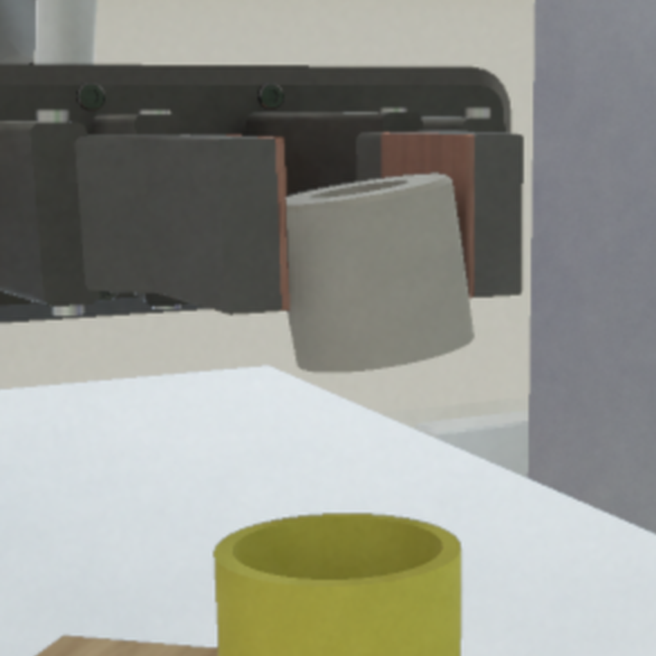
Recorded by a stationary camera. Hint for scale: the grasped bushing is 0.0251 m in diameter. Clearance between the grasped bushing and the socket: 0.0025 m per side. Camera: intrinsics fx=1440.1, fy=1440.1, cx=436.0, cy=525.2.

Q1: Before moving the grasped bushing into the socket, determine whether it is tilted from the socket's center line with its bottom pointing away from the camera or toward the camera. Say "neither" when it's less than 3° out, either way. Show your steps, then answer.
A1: If it were straight, the grasped bushing would be seen about 81° from end-on
It's seen about 79° from end-on
Its tail end leans 81 - 79 = 2° toward the camera, so its bottom points away from the camera
Final answer: neither
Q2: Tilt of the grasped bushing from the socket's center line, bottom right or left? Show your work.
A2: Bottom at (385, 349)
20 mm back along its center line: (361, 205)
If it were straight, that would be at (383, 203)
The difference has a component of 21.9 px left
At about 7.4 px/mm, that's 21.9 / 7.4 = 3.0 mm
Its tail end leans asin(3.0 / 20) = 9° that way, so its bottom points right
Final answer: Right
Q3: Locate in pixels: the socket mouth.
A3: (338, 546)
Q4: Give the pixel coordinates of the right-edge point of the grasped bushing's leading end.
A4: (474, 335)
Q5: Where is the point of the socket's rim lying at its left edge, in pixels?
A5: (232, 548)
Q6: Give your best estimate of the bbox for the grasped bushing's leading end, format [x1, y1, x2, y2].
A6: [297, 328, 474, 373]
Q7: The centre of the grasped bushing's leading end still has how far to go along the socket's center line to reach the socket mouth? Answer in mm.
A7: 28.0 mm
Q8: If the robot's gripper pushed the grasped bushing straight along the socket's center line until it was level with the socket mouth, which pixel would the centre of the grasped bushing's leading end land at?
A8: (388, 541)
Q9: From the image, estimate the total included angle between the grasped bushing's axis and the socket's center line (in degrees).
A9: 9°
